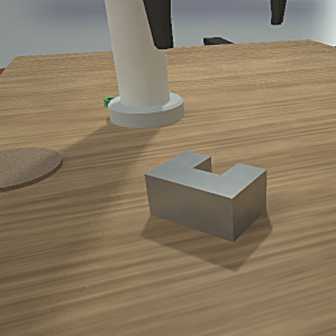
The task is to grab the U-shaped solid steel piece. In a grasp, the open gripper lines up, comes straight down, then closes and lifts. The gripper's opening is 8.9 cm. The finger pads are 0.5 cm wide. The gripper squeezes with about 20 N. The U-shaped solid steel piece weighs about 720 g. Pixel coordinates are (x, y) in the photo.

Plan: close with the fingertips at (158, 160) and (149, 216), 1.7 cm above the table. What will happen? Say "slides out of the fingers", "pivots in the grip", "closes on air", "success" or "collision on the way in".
slides out of the fingers
